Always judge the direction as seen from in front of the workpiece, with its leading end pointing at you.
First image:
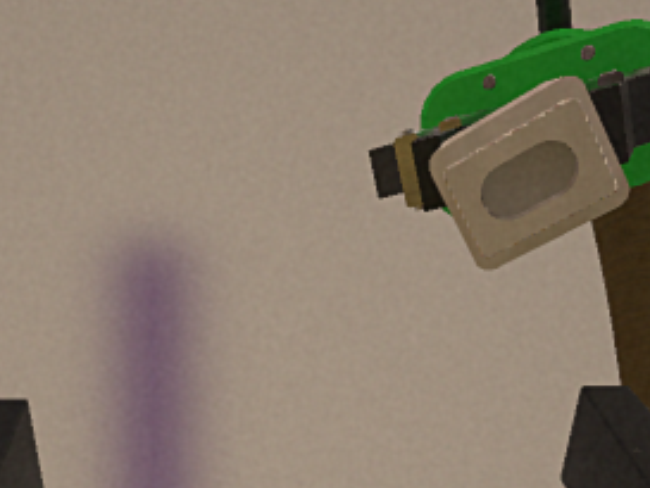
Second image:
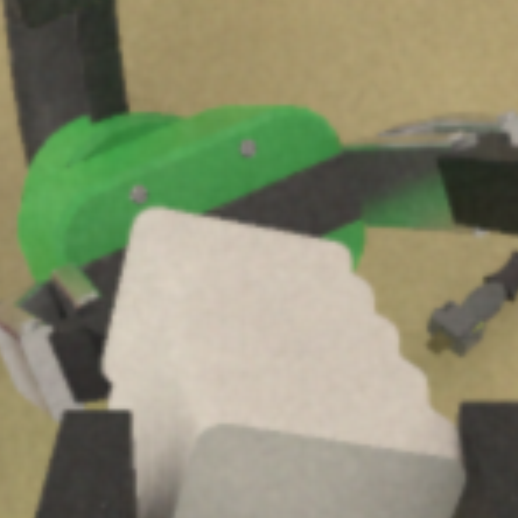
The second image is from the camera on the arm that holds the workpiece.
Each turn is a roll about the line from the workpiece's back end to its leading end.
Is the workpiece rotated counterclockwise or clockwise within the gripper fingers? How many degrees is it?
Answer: counterclockwise, 15.2°
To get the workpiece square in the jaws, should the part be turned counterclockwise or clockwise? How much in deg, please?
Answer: clockwise, 15.2°
